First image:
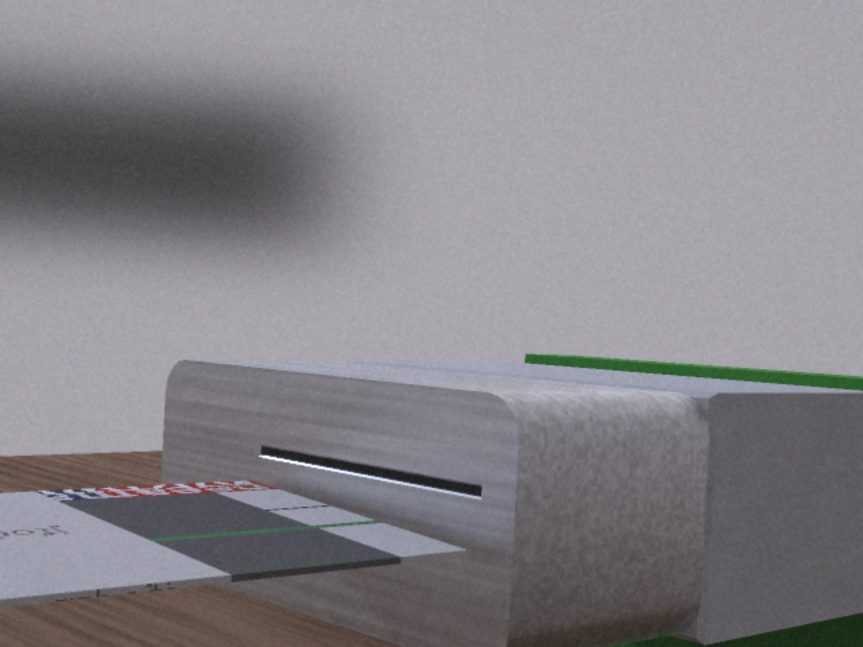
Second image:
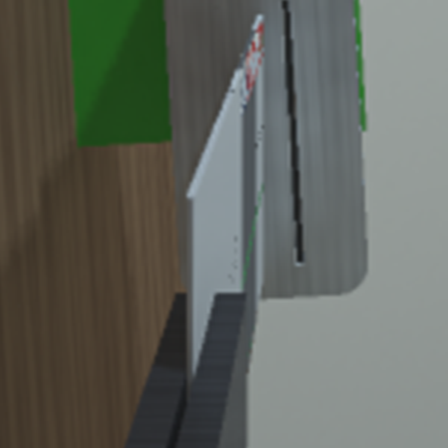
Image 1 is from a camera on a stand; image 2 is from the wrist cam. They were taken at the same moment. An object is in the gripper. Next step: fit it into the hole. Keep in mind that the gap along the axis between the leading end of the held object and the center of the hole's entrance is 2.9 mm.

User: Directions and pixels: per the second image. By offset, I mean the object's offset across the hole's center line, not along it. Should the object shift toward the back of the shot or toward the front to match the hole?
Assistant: Toward the front
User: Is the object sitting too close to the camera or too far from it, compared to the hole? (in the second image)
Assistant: Too far
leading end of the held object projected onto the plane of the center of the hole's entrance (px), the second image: (261, 142)
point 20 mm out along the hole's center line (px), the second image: (287, 171)
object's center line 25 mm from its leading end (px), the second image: (247, 201)
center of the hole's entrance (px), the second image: (293, 132)
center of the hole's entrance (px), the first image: (359, 469)
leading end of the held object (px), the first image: (349, 514)
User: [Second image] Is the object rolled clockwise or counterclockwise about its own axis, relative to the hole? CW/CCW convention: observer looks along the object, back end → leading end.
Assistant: clockwise
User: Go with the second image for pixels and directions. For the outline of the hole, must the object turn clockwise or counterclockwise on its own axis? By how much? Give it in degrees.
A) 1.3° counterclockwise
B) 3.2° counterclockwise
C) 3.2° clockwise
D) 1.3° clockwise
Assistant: B
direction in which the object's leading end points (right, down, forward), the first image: [0.75, 0.03, 0.66]
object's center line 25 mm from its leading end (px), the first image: (211, 525)
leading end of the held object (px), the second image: (260, 147)
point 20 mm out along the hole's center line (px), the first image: (253, 474)
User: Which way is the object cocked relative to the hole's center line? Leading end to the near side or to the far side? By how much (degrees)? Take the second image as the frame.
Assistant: far side, 0.3°
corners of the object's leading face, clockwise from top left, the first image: (256, 481), (462, 547), (461, 554), (256, 487)
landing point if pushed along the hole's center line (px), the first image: (364, 513)
